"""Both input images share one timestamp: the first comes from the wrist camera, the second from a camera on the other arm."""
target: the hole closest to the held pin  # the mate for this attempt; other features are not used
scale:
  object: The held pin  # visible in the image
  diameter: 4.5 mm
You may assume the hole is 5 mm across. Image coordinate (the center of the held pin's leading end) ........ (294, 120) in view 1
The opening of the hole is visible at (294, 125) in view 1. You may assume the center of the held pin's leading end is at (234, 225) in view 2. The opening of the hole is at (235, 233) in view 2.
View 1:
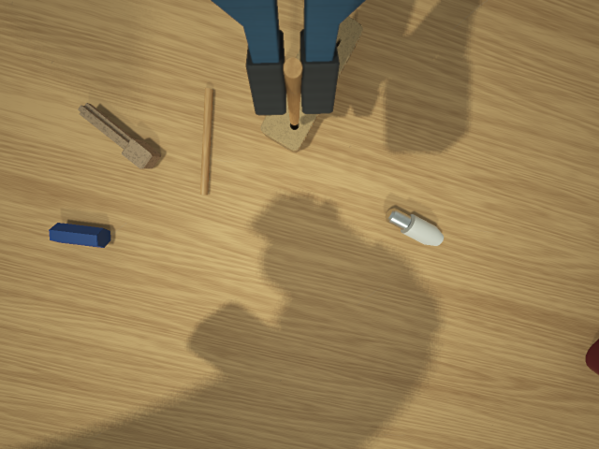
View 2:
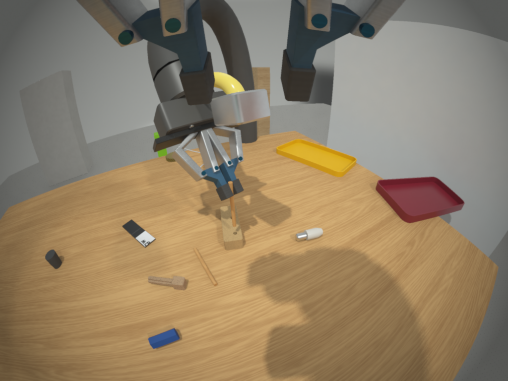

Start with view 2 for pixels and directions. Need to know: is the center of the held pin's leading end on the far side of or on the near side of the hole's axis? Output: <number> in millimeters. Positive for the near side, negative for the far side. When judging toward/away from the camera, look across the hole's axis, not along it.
0.1
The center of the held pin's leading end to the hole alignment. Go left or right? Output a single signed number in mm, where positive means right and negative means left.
-0.1
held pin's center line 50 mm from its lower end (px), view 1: (293, 83)
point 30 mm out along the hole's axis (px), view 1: (294, 111)
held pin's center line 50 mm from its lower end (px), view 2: (231, 190)
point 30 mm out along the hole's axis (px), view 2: (233, 214)
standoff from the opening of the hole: 12.9 mm
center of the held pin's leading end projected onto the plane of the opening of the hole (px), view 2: (235, 233)
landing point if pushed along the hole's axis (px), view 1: (294, 125)
